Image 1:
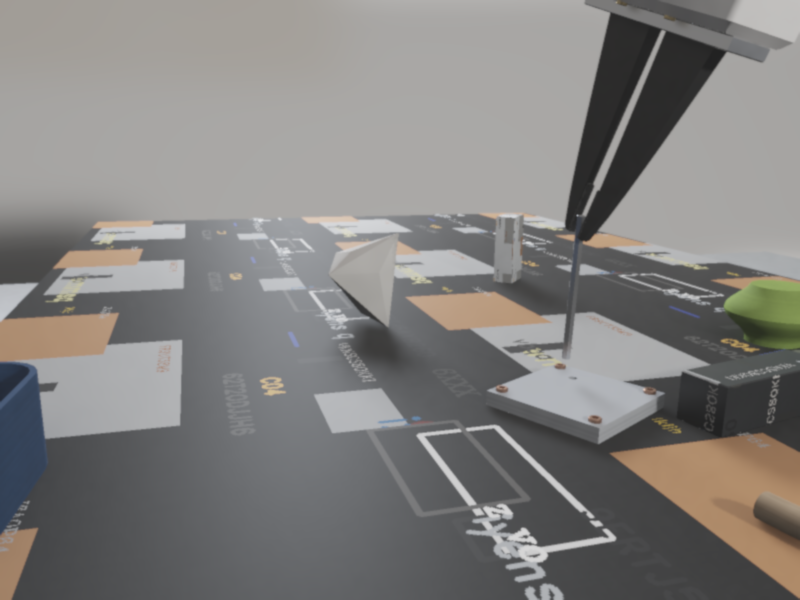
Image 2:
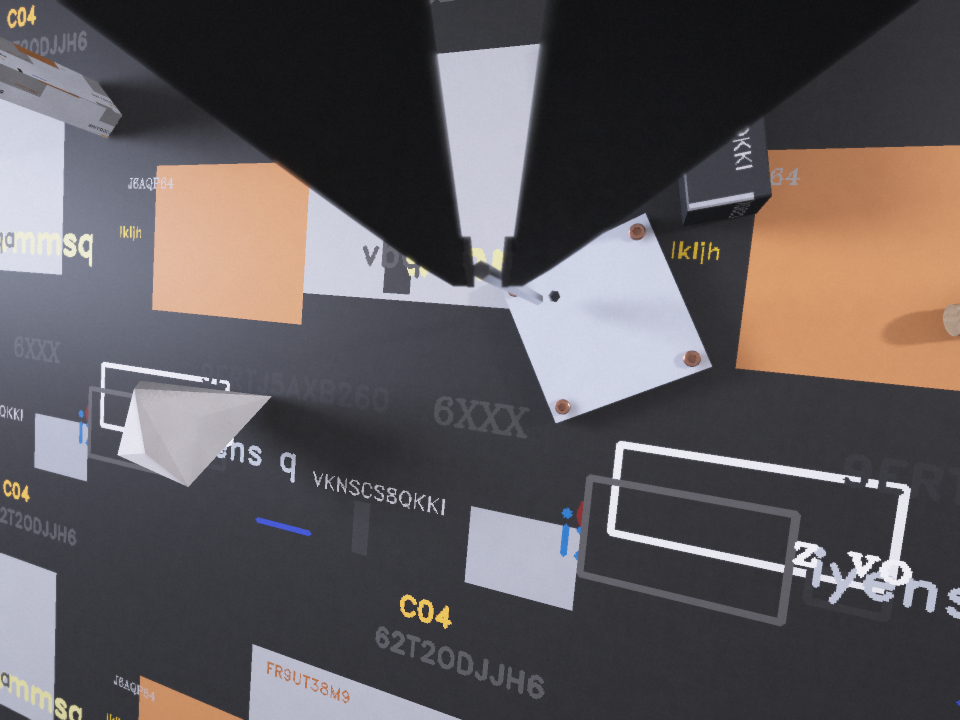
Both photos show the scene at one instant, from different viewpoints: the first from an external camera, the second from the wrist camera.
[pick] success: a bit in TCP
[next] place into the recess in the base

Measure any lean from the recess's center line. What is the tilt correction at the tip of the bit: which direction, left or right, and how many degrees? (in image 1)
Right, 2°
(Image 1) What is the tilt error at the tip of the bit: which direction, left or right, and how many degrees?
Left, 2°
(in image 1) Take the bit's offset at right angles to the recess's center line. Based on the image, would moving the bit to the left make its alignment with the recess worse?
Yes
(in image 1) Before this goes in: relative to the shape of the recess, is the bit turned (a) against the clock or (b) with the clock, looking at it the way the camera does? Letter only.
b
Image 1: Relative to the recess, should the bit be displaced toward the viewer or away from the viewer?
Toward the viewer
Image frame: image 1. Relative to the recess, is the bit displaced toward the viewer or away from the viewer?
Away from the viewer
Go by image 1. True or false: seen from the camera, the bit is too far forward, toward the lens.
False
